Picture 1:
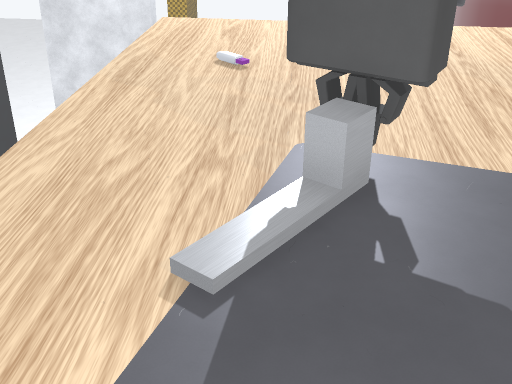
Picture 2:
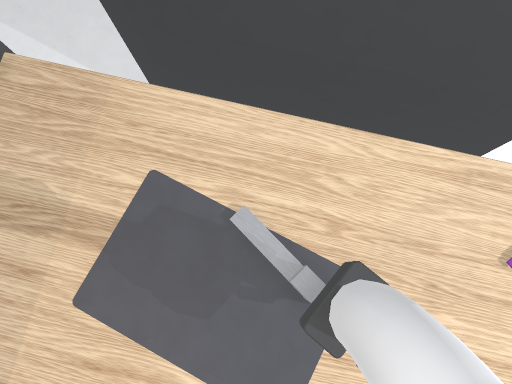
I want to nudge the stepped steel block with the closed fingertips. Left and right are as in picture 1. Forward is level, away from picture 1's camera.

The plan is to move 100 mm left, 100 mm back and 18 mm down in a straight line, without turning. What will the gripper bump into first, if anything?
The stepped steel block
